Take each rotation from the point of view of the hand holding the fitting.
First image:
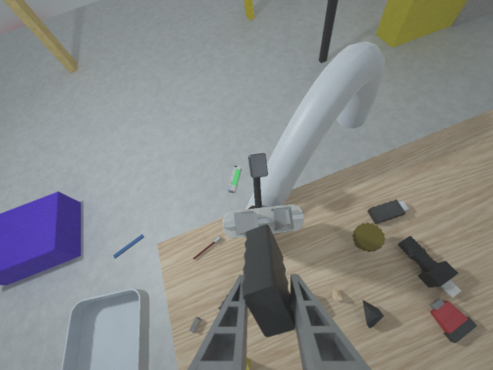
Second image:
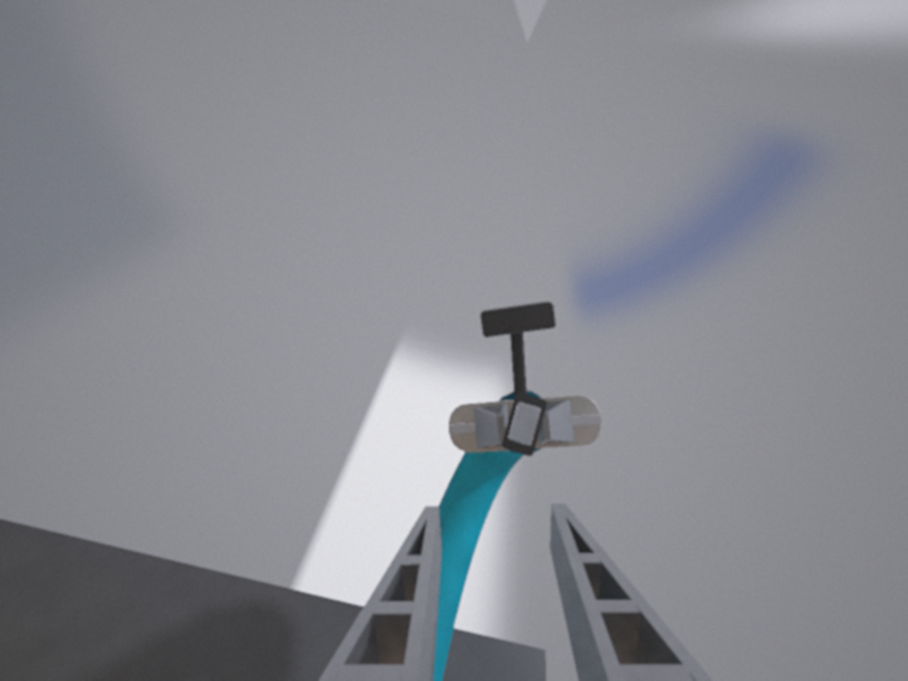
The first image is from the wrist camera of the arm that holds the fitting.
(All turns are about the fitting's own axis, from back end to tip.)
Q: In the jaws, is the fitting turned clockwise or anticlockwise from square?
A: Anticlockwise
